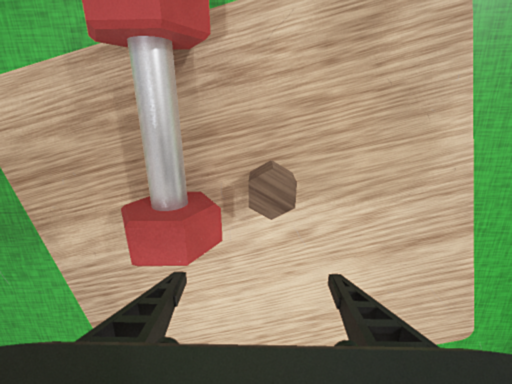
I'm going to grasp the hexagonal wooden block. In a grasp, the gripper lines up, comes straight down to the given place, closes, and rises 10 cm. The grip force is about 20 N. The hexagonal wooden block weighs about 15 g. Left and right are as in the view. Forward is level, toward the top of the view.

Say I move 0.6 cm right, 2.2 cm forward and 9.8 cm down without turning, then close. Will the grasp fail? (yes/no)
yes

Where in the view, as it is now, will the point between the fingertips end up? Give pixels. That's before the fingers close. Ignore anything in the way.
[266, 167]
